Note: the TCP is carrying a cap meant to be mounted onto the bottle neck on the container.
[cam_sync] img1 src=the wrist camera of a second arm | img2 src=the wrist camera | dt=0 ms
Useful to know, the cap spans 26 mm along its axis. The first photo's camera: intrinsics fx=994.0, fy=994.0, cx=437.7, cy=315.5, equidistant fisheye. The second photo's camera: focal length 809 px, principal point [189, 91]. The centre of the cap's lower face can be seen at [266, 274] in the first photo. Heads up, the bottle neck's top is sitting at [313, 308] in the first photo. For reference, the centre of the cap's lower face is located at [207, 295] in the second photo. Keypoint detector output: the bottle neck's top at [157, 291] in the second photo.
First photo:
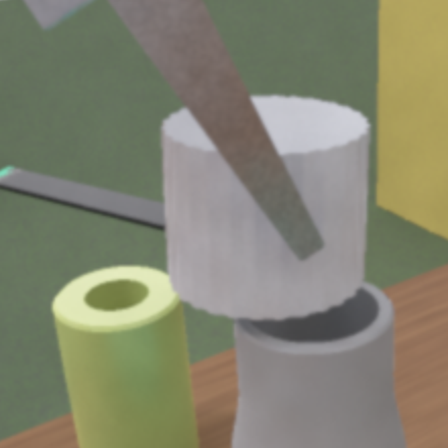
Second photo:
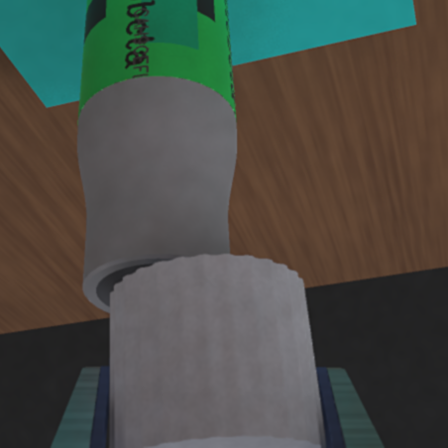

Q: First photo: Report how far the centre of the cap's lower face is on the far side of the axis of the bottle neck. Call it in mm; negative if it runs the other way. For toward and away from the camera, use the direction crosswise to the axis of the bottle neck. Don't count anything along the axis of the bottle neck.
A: 6.6

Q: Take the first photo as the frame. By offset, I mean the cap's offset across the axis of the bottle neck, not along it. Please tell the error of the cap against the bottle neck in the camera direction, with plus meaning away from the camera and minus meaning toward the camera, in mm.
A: +6.6 mm

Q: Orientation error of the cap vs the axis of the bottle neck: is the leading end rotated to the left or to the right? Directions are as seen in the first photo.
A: left

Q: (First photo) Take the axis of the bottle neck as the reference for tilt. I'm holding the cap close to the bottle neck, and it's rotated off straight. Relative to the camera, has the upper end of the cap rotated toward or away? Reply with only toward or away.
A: away
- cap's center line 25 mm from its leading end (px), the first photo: [265, 129]
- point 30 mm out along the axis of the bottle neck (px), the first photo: [308, 132]
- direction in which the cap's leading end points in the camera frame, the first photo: [-0.06, 0.89, 0.46]
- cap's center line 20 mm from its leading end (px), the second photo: [215, 420]
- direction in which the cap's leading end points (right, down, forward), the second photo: [-0.05, -0.81, 0.59]
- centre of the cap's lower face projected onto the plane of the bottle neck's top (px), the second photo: [206, 277]
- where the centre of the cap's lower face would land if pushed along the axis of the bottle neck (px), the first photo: [267, 291]

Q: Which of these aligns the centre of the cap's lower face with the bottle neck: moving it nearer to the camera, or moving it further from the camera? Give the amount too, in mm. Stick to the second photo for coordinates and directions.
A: further, 5.2 mm

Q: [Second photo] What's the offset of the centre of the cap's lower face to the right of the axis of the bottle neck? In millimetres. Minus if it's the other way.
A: 8.5

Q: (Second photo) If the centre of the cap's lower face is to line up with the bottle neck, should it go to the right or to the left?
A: left
